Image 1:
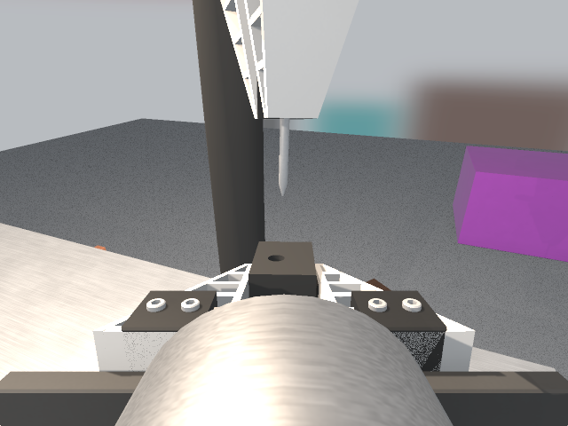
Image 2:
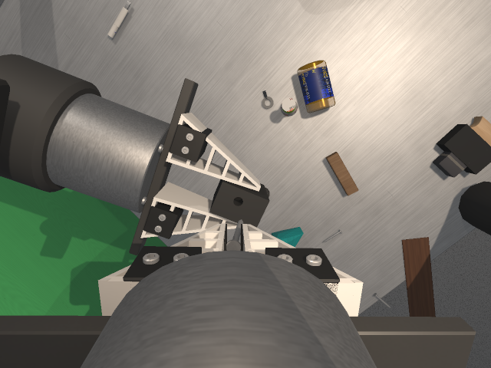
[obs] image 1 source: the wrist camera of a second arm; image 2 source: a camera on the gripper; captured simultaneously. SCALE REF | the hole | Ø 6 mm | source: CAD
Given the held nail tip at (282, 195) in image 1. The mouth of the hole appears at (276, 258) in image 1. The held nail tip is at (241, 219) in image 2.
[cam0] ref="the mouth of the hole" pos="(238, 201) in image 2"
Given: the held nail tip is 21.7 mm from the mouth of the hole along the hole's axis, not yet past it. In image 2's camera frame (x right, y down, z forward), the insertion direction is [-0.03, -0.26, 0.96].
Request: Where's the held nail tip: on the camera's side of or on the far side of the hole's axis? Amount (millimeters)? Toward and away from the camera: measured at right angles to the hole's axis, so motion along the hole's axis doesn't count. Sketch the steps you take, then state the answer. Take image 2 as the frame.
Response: Image 2: leading end at (241, 219), hole at (238, 201)
Image 1: leading end at (282, 195), hole at (276, 258)
Let g be the gap along the axis, d the offset away from image 2's camera, and s the offset to the right in image 2
s ≈ 1.6 mm
In image 2 it looks 9.9 mm out along the axis: 0.32 g + 0.95 d - 0.01 s = 9.9
In image 1 it looks 21.1 mm out along the axis: 0.93 g + 0.14 d + 0.35 s = 21.1
Solving: g = 21.6 mm, d = 3.2 mm
Answer: 3.2 mm to the far side
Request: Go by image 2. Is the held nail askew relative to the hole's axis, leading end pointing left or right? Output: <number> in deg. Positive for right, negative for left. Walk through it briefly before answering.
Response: Leading end at (241, 219)
30 mm back along its center line: (234, 244)
If it were straight, that would be at (242, 245)
The difference has a component of 8.3 px left
At about 2.26 px/mm, that's 8.3 / 2.26 = 3.7 mm
Its back end leans asin(3.7 / 30) = 7° that way, so its leading end points right
Answer: 7
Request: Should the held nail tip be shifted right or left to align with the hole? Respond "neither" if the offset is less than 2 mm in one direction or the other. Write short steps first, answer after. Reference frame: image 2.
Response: Leading end at (241, 219), hole at (238, 201)
Gap along the axis ≈ 21.7 mm
Pushed straight in, it lands at (240, 206)
Its miss has a component of 2.5 px right
Scale that way ≈ 1.63 px/mm
Offset = 2.5 / 1.63 = 1.5 mm
Answer: neither
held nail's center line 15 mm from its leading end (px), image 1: (283, 152)
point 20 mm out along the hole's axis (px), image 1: (275, 202)
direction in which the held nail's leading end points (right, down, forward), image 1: [-0.03, 0.93, 0.36]
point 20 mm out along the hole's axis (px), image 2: (238, 213)
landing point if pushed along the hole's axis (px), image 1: (282, 255)
